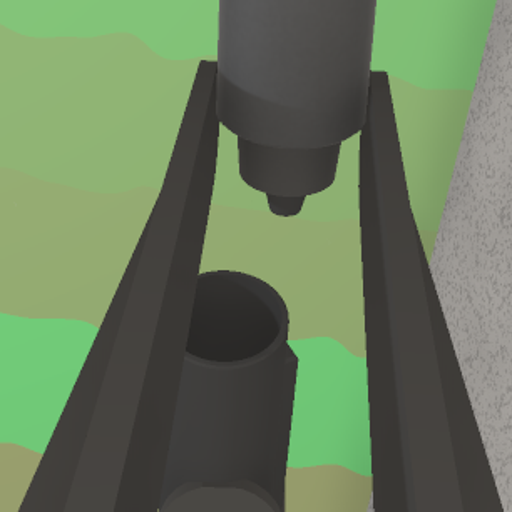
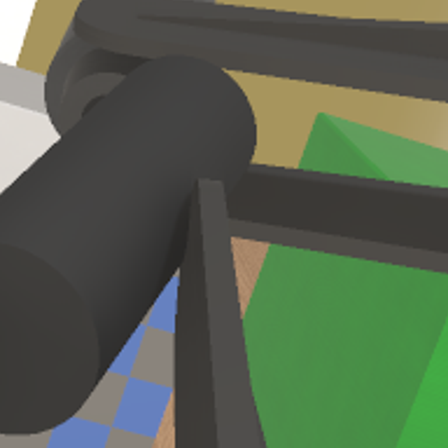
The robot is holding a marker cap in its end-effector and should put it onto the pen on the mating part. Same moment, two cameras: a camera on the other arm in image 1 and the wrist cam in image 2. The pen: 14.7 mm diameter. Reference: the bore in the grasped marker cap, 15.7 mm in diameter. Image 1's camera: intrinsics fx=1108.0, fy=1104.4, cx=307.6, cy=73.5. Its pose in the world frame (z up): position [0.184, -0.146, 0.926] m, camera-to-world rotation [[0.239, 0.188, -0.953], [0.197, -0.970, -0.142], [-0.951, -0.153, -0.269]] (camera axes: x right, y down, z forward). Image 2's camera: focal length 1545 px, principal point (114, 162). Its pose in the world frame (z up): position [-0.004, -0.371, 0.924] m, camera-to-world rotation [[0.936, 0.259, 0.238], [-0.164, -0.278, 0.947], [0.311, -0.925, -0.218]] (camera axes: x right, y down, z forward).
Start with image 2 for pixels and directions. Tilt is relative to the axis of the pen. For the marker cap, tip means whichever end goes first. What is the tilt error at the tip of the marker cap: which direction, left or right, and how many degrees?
Right, 11°
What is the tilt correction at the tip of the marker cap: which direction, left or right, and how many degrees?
Left, 11°
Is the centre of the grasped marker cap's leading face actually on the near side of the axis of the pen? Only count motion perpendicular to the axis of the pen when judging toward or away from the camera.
yes
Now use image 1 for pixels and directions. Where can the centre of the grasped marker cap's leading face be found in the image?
(224, 316)
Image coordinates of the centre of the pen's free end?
(285, 208)
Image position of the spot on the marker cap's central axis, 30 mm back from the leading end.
(217, 452)
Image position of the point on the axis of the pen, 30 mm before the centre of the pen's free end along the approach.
(274, 379)
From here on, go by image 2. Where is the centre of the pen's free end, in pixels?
(103, 138)
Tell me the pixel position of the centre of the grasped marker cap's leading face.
(183, 128)
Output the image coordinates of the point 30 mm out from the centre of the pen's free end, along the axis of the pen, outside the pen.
(67, 241)
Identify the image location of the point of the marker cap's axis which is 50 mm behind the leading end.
(27, 307)
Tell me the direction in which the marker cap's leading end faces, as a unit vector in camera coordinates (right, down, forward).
[0.31, -0.33, 0.89]
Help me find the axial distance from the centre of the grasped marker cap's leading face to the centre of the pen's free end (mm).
11 mm
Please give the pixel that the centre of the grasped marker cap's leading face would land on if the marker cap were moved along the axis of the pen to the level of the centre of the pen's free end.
(190, 94)
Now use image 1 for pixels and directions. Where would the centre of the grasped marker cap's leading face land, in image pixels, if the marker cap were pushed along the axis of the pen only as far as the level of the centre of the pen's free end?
(226, 244)
